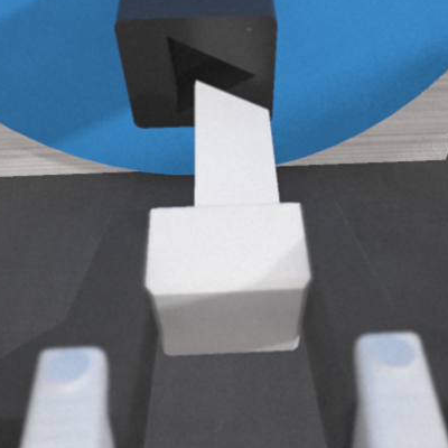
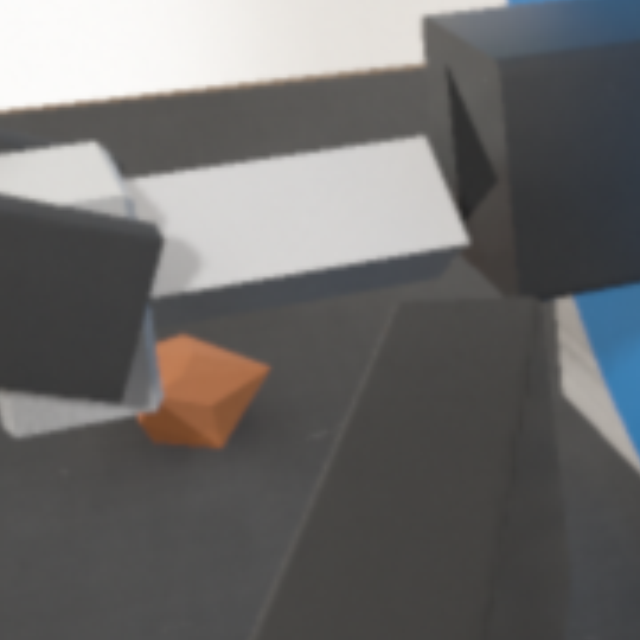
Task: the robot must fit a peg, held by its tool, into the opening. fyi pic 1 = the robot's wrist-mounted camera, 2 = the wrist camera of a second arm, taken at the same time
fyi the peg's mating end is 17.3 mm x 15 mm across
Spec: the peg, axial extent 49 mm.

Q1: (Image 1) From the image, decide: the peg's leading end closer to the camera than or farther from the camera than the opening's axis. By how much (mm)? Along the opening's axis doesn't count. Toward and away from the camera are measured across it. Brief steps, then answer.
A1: Image 1: leading end at [221, 111], opening at [200, 77]
Image 2: leading end at [443, 219], opening at [467, 156]
Let g be the gap along the axis, d the offset away from image 1's camera, and s the offset to the right in image 1
s ≈ 4.4 mm
In image 1 it looks 7.2 mm out along the axis: 0.62 g + 0.78 d - 0.02 s = 7.2
In image 2 it looks 3.8 mm out along the axis: 0.97 g + 0.08 d - 0.24 s = 3.8
Solving: g = 4.5 mm, d = 5.7 mm
Answer: 5.7 mm farther
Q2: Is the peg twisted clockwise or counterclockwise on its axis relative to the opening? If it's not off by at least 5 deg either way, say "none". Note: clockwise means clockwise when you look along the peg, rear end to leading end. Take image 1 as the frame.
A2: none
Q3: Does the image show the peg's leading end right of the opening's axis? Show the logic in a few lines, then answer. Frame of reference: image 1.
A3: Leading end at [221, 111], opening at [200, 77]
Gap along the axis ≈ 4.6 mm
Pushed straight in, it lands at [221, 97]
Its miss has a component of 20.6 px right
Scale that way ≈ 4.65 px/mm
Offset = 20.6 / 4.65 = 4.4 mm
Answer: Yes
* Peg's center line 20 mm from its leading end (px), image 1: [224, 182]
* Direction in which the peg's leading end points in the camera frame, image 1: [-0.05, -0.77, 0.63]
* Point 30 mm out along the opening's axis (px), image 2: [201, 196]
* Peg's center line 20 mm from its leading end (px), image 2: [266, 248]
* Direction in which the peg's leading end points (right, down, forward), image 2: [0.90, -0.17, 0.41]
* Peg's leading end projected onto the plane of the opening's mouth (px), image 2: [482, 213]
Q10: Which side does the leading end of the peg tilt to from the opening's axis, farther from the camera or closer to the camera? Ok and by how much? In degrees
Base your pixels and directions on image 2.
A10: 0 deg
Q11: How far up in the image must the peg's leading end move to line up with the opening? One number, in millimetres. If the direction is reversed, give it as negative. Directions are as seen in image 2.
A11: 6.8
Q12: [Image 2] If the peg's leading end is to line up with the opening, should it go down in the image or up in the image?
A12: Up
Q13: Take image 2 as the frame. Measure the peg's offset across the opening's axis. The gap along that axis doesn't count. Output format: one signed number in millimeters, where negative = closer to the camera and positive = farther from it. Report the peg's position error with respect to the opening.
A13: -2.5
